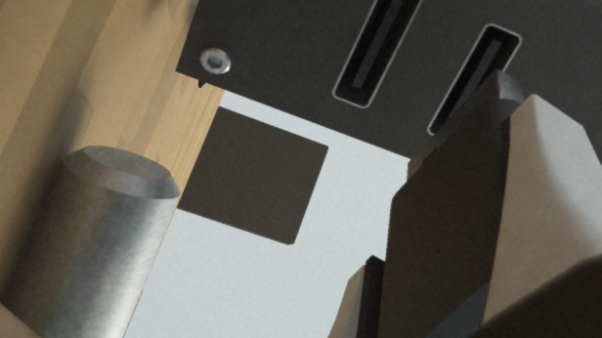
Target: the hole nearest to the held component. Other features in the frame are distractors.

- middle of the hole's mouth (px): (472, 86)
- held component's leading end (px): (463, 125)
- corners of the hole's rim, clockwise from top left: (488, 23), (521, 38), (458, 143), (427, 131)
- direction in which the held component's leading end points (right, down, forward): [0.00, -0.54, 0.84]
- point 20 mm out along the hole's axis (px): (476, 160)
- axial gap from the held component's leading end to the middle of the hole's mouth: 11.5 mm
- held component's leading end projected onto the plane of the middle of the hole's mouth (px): (462, 85)
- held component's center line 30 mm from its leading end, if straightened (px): (466, 268)
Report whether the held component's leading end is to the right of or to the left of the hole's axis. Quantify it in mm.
left, 1.8 mm
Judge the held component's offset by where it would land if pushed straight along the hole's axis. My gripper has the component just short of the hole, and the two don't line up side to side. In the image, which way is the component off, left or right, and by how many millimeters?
Left, 1.8 mm
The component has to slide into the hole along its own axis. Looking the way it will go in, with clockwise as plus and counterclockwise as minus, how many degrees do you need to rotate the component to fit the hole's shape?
-12°
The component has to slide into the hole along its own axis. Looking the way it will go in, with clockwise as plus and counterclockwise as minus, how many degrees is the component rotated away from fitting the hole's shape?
+12°
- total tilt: 0°
